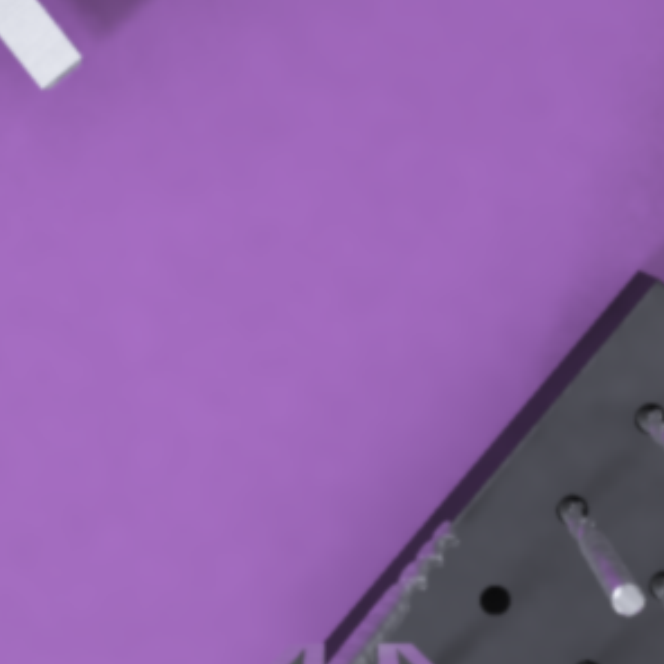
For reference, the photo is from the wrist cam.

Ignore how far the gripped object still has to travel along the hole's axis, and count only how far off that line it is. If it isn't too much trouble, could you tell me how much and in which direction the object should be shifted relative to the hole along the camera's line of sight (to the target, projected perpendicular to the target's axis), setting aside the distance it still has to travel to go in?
10.4 mm away from the camera
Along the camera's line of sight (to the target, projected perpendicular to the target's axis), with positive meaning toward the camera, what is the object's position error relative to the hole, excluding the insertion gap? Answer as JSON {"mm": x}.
{"mm": 10.4}
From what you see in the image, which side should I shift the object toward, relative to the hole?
The right
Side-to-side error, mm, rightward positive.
-2.9 mm
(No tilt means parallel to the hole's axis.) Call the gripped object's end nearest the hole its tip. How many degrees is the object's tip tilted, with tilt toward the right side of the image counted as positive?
17°
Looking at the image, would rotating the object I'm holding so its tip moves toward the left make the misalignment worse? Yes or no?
No
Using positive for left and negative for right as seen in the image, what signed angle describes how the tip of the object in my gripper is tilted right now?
-17°
